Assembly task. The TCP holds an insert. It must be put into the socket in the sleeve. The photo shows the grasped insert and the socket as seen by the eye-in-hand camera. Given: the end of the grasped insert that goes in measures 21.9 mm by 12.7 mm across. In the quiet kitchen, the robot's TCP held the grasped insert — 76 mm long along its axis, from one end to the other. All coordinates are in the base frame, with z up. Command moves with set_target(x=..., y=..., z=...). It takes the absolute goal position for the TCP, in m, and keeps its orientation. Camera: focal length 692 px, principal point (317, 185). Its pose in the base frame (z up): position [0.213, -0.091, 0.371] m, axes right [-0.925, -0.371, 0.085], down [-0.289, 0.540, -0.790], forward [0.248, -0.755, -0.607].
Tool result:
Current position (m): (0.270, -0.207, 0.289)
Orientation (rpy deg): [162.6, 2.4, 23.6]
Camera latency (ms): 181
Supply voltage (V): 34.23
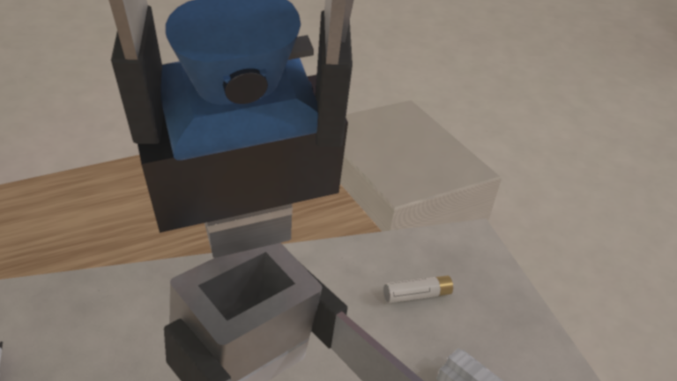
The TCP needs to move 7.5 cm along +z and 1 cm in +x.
set_target(x=0.280, y=-0.207, z=0.364)

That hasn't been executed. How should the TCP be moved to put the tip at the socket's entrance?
set_target(x=0.265, y=-0.198, z=0.278)
